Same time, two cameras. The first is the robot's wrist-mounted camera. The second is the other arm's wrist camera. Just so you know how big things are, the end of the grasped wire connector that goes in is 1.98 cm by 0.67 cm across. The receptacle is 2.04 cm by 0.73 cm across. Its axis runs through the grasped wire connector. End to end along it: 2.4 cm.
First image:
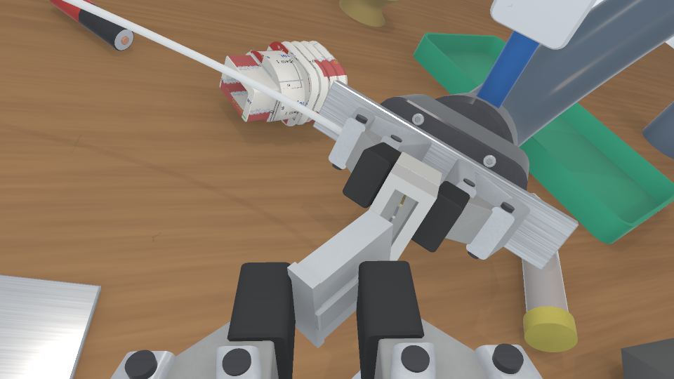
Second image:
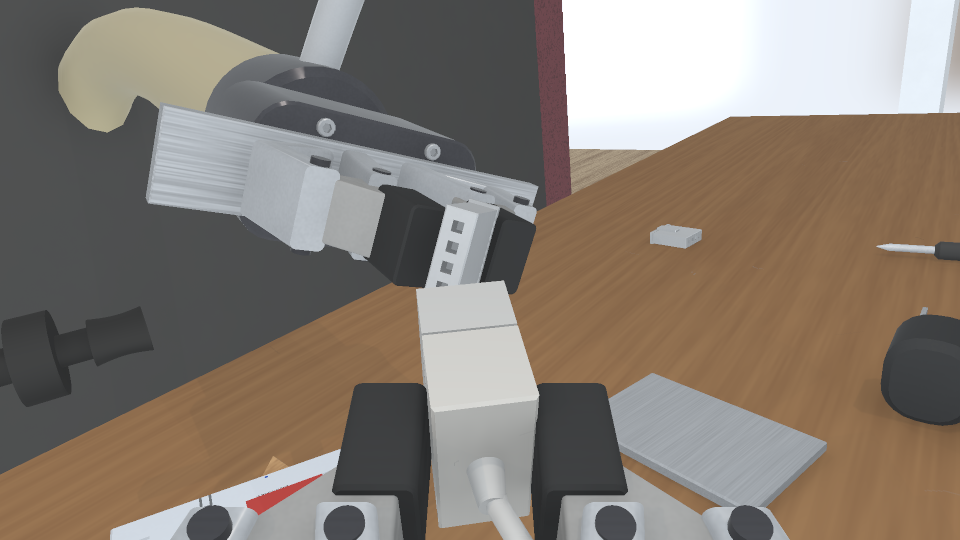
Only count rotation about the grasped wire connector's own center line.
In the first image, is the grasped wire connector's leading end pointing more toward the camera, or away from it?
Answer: Away
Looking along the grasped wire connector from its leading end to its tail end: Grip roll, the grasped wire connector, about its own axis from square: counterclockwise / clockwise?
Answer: Clockwise
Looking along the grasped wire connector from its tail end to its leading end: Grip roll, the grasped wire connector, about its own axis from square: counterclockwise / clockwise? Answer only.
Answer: Counterclockwise
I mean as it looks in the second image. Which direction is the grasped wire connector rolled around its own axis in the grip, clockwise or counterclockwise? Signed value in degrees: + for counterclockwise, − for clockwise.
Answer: -2
